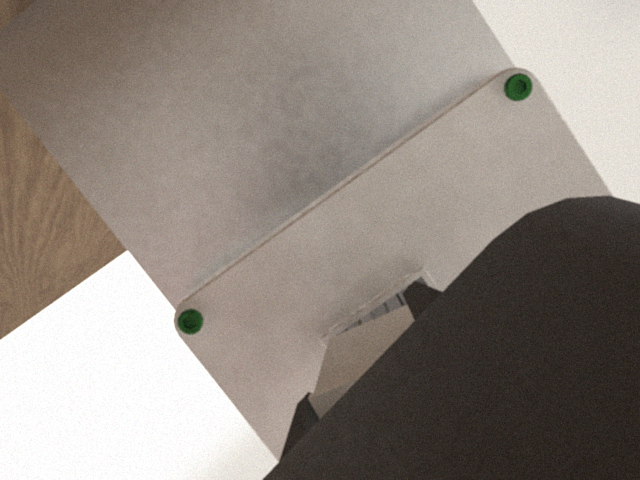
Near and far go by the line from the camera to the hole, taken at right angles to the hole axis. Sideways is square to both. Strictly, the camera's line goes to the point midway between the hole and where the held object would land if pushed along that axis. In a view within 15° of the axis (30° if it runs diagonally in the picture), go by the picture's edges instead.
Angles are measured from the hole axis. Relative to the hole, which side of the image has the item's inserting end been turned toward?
Right

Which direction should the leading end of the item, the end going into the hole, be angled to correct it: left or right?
left

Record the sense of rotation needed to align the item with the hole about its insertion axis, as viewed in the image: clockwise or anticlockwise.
anticlockwise

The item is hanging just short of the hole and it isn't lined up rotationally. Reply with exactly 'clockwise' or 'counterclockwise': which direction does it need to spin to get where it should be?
counterclockwise

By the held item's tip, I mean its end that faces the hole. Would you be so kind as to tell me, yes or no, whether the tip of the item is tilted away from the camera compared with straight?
No

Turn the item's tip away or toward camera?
away

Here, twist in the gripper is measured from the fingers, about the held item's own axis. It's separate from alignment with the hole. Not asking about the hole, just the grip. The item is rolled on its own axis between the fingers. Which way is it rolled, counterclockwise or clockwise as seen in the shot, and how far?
Clockwise, 21°

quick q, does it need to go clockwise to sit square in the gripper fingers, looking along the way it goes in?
no
